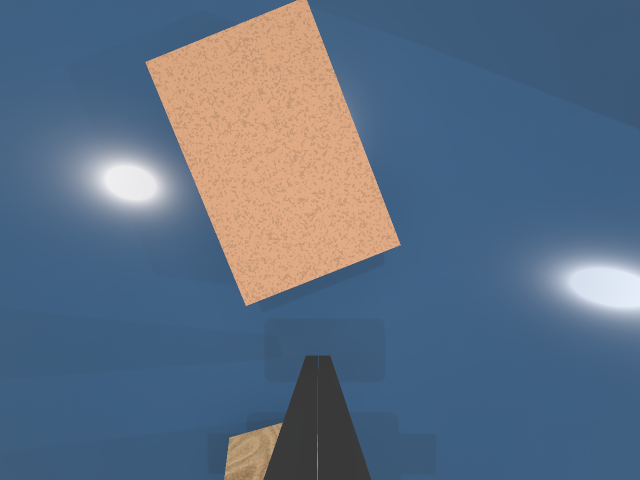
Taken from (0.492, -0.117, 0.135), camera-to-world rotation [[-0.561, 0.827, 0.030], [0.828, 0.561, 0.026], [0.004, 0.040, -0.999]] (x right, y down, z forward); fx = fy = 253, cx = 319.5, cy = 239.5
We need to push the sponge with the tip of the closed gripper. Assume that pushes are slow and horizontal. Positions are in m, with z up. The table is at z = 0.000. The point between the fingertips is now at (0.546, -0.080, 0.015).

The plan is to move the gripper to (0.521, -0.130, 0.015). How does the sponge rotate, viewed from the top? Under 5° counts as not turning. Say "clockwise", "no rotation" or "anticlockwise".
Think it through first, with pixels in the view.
The push goes from (318, 365) to (260, 265).
In the view, it goes mostly up.
The center of mass is at (280, 164).
The push's line passes left of the center of mass.
Pushing up, left of the center of mass, turns it clockwise.
Answer: clockwise
